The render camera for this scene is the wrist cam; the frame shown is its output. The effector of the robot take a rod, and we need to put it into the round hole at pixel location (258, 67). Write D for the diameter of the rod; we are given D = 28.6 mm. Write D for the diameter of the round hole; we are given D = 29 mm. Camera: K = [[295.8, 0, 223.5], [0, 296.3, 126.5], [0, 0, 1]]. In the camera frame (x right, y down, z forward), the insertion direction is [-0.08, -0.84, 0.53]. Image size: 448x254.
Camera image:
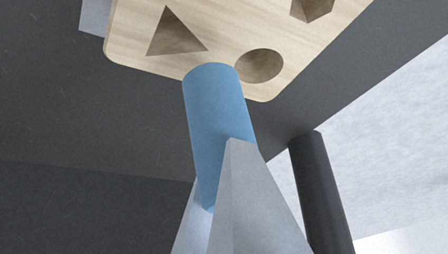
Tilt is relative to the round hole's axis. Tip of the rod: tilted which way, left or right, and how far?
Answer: 5.7° to the left

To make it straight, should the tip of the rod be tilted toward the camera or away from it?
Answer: The tip should be tilted 5.3° away from the camera.

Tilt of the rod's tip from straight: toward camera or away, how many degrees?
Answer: Toward, 5.3°

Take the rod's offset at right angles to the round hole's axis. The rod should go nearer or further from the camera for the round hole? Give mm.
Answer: Further, 16.0 mm.
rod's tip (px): (209, 78)
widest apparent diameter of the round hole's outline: 51 px
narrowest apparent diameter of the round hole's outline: 34 px
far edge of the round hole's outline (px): (259, 83)
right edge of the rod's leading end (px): (233, 72)
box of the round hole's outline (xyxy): [233, 48, 283, 83]
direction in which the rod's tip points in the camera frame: [-0.19, -0.87, 0.46]
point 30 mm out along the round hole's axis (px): (266, 109)
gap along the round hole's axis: 17.2 mm
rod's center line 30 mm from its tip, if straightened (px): (213, 128)
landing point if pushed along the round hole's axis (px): (207, 54)
